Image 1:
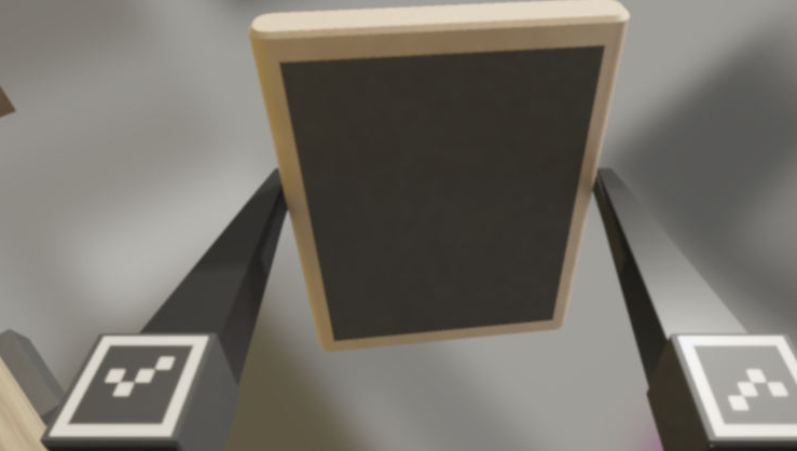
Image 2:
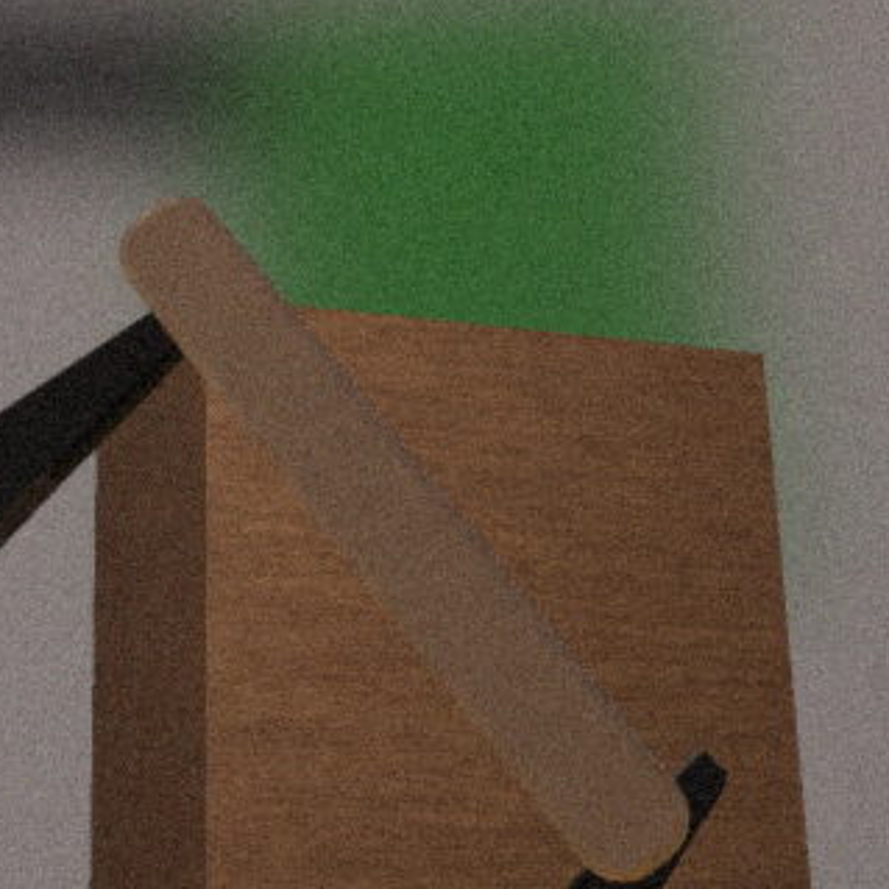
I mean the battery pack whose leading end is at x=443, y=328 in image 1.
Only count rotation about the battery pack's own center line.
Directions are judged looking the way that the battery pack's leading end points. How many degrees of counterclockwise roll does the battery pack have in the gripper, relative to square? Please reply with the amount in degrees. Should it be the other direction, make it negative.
7
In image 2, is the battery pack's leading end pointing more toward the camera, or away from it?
toward
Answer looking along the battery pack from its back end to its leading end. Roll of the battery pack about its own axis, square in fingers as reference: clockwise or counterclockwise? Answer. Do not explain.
counterclockwise
